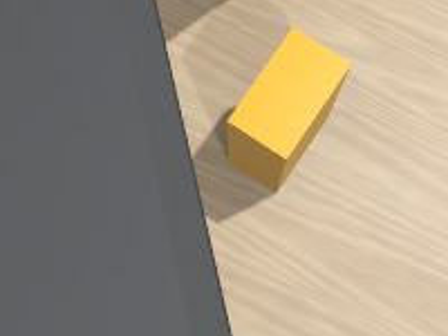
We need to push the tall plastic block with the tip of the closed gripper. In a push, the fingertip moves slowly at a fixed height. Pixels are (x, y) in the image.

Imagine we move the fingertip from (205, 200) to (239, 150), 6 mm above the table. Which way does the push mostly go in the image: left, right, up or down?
up

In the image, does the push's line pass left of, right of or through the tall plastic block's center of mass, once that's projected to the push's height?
Left of it

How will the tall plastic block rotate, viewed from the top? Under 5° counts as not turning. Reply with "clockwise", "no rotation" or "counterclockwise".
clockwise
